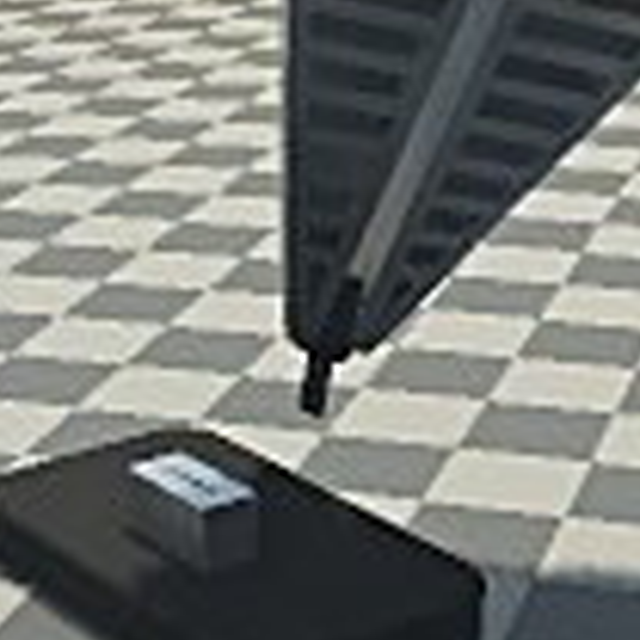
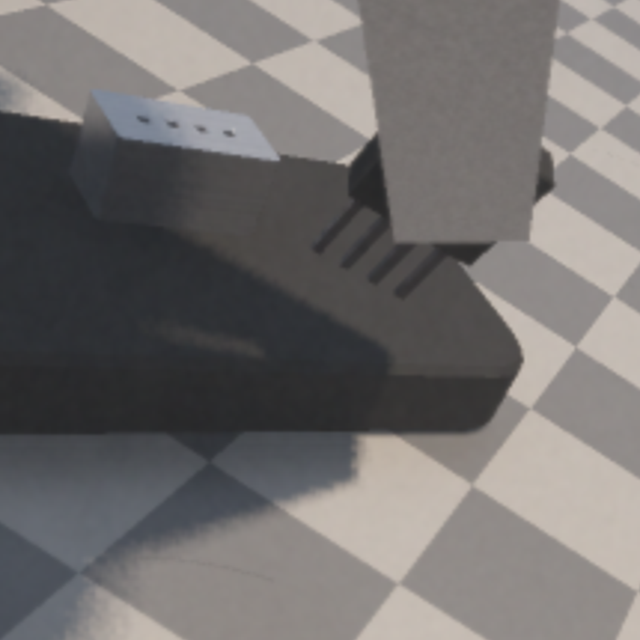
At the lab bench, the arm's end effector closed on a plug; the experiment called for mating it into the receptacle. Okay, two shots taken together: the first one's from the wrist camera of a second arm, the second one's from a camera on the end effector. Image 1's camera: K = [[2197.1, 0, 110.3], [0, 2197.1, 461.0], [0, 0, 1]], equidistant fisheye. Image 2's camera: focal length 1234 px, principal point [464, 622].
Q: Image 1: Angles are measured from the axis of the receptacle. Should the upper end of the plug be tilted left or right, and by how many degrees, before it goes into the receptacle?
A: Left, 12 degrees

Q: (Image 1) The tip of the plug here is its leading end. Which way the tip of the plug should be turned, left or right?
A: It should be turned to the right.

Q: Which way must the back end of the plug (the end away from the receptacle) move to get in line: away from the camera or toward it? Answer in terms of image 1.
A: Toward it

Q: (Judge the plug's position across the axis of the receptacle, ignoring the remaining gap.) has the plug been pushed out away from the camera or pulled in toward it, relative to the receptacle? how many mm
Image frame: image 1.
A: pushed out away from the camera, 22.1 mm

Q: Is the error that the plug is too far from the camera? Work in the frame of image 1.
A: Yes

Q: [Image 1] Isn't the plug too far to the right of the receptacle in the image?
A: Yes
